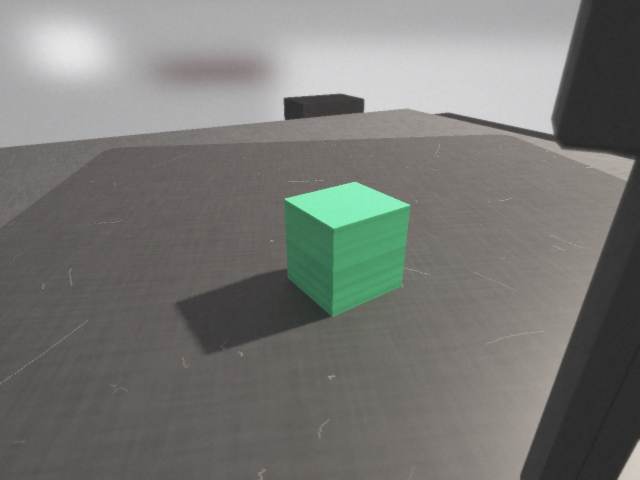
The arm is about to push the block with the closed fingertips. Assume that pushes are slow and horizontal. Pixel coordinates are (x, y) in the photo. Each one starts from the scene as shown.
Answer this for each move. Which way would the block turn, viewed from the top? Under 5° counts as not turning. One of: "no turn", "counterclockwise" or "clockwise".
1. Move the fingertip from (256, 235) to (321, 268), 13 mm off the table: counterclockwise
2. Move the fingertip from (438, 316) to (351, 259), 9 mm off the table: counterclockwise
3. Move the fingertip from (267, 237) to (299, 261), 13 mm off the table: counterclockwise
